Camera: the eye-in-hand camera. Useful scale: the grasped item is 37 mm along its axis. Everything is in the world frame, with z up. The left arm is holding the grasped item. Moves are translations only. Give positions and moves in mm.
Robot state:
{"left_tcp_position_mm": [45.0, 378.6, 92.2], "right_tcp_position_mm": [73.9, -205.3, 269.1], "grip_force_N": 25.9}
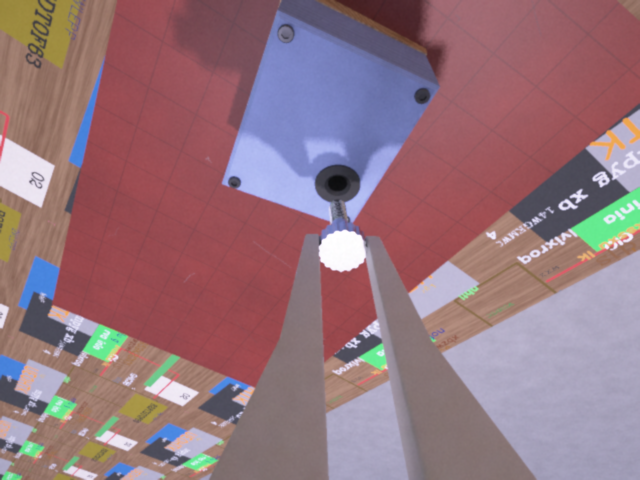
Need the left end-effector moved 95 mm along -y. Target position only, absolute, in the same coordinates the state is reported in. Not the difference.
[45.0, 283.6, 92.2]
